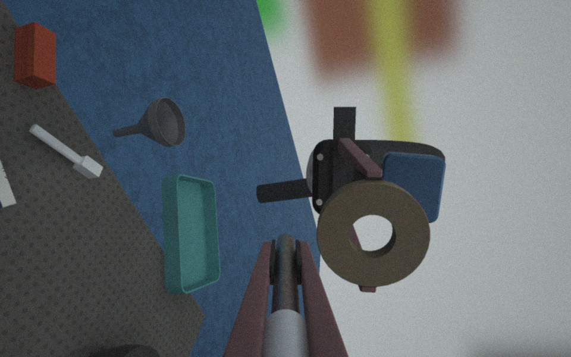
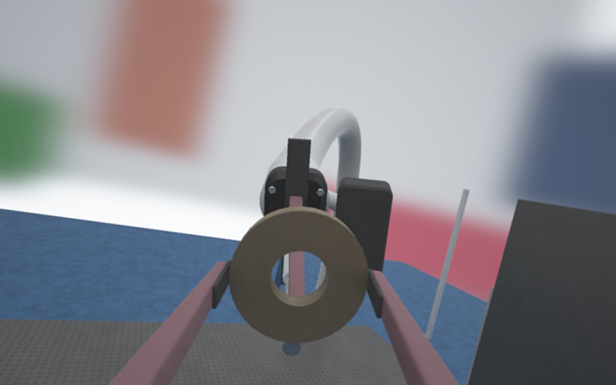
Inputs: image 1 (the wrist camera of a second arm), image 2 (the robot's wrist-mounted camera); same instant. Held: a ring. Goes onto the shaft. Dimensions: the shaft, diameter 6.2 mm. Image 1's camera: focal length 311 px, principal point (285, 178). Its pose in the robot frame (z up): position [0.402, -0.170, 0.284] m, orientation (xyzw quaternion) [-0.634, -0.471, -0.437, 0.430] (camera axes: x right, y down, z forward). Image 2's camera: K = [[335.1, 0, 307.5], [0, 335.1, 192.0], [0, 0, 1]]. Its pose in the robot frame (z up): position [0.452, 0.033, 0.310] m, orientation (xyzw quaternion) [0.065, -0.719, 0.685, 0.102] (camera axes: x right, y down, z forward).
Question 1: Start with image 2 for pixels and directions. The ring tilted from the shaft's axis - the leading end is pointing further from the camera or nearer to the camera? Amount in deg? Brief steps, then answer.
If it were straight, the ring would be seen about 29° from end-on
It's seen about 22° from end-on
Its tail end leans 29 - 22 = 7° nearer to the camera, so its leading end points further from the camera
Answer: further, 7 deg

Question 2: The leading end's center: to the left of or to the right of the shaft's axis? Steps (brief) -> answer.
Leading end at (298, 270), shaft at (291, 348)
Gap along the axis ≈ 3.3 mm
Pushed straight on, it lands at (298, 265)
Its miss has a component of 7.5 px to the right
Scale that way ≈ 3.17 px/mm
Offset = 7.5 / 3.17 = 2.4 mm
Answer: right

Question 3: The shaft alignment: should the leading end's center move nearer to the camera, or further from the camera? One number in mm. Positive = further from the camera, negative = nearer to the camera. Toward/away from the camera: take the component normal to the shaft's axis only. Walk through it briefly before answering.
Image 2: leading end at (298, 270), shaft at (291, 348)
Image 1: leading end at (372, 236), shaft at (285, 242)
Let g be the gap along the axis, d the offset away from image 2's camera, and s the offset to the right in image 2
s ≈ 2.4 mm
In image 2 it looks -20.7 mm out along the axis: 0.65 g + 0.76 d - 0.01 s = -20.7
In image 1 it looks 30.2 mm across the axis (right is positive): -1.0 d + 0.06 s = 30.2
Solving: g = 3.3 mm, d = -30.1 mm
Answer: 30.1
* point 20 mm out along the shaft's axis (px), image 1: (285, 222)
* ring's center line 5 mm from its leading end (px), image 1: (370, 231)
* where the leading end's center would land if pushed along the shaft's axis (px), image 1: (374, 240)

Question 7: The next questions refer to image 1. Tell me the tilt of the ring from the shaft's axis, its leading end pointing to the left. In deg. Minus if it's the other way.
7

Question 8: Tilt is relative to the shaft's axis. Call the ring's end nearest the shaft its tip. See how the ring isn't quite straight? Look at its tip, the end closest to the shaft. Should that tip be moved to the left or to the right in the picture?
Right
